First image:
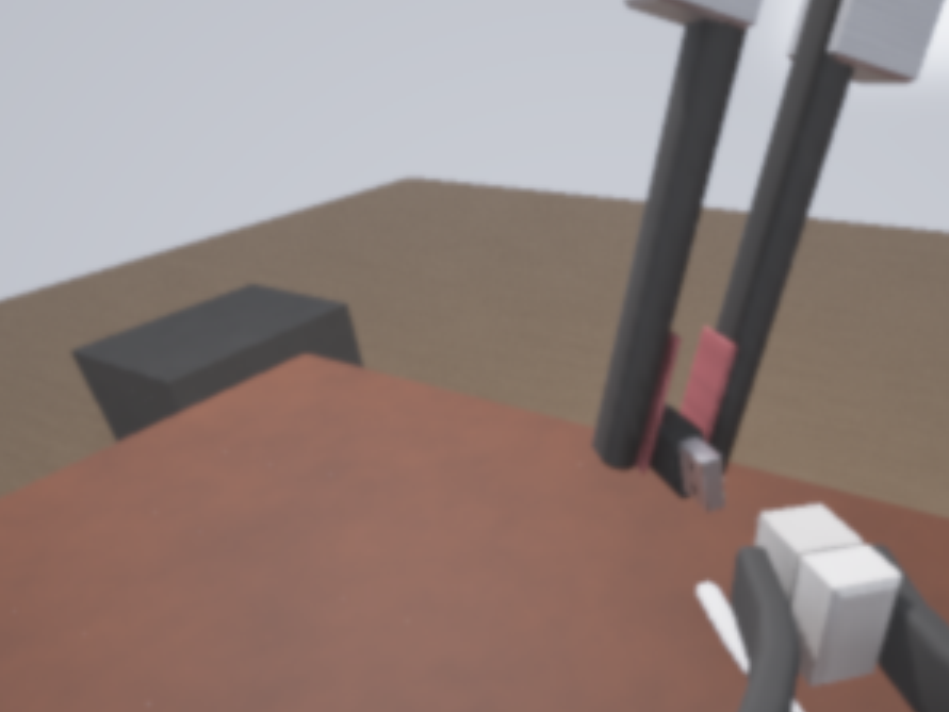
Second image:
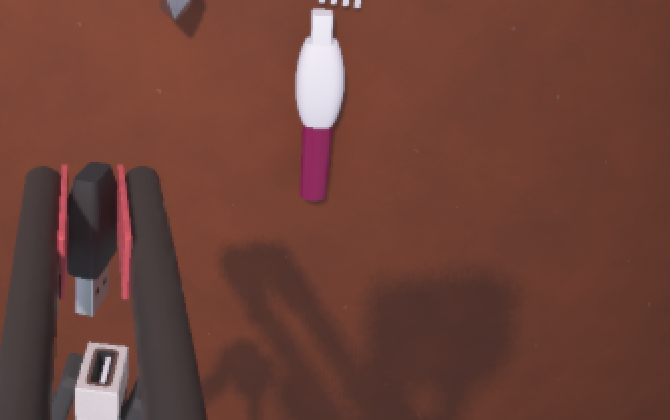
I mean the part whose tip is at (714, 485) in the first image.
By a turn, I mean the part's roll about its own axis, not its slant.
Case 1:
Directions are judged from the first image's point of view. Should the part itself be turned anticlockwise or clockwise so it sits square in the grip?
Clockwise
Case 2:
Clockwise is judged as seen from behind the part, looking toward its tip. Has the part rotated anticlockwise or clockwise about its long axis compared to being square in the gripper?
Clockwise
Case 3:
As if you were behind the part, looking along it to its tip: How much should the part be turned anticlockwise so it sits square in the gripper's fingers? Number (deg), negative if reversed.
21.9
